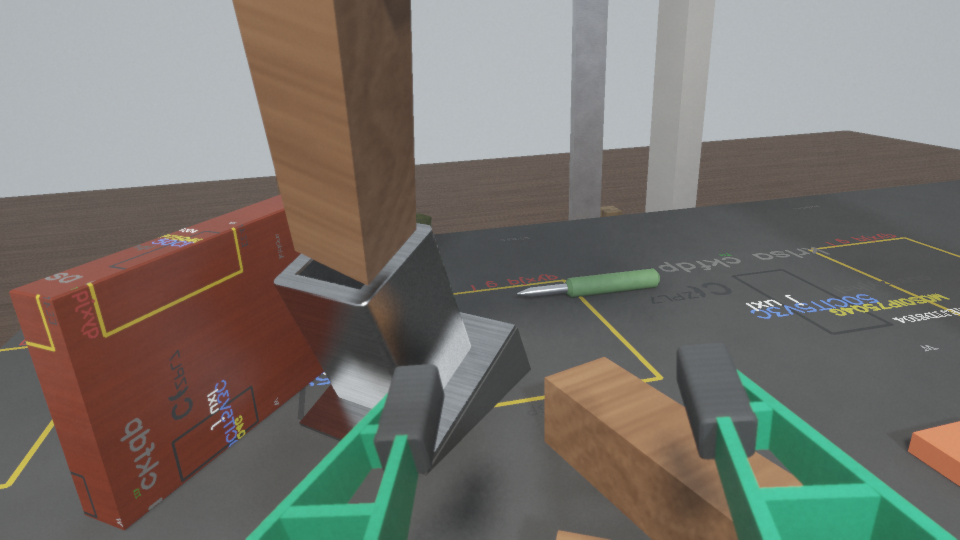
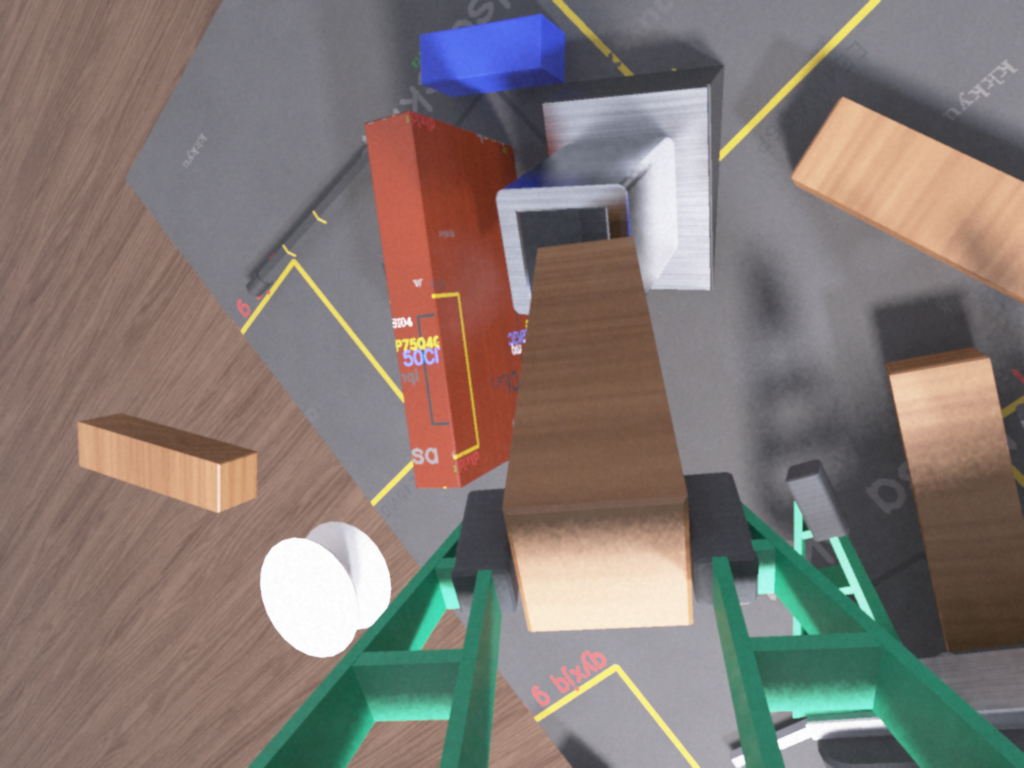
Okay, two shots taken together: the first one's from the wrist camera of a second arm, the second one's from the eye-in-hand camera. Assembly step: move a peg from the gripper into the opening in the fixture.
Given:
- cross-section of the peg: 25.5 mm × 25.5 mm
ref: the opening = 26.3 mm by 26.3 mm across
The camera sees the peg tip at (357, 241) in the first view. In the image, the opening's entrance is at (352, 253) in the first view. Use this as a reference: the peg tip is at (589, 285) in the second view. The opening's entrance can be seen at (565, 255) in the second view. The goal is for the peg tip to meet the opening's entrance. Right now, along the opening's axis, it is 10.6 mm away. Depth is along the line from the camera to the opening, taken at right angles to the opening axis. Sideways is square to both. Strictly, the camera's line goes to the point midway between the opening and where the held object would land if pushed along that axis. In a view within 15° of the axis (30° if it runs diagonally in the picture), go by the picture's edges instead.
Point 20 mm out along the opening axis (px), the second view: (540, 281)
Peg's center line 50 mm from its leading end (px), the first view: (338, 96)
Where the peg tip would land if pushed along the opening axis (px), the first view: (369, 268)

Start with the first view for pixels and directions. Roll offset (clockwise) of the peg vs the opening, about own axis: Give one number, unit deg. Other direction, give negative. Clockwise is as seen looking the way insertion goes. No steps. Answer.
0

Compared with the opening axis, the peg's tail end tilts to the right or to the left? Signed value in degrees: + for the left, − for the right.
-11

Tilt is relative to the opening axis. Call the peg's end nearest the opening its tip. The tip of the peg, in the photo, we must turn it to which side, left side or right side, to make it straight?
right
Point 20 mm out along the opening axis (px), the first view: (329, 202)

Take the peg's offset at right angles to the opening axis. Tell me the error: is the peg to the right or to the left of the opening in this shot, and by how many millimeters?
To the right, 3 millimeters

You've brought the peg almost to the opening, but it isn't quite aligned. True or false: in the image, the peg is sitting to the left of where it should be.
False

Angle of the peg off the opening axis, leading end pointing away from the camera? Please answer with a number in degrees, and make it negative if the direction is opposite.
16

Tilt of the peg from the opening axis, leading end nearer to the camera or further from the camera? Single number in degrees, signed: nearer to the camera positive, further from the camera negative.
-16

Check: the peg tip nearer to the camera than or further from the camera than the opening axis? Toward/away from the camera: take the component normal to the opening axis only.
Nearer
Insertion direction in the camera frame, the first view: [0.22, 0.75, 0.62]
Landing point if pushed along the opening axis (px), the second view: (601, 271)
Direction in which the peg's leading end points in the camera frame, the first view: [-0.06, 0.65, 0.76]
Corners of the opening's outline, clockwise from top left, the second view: (517, 212), (604, 209), (612, 298), (530, 296)
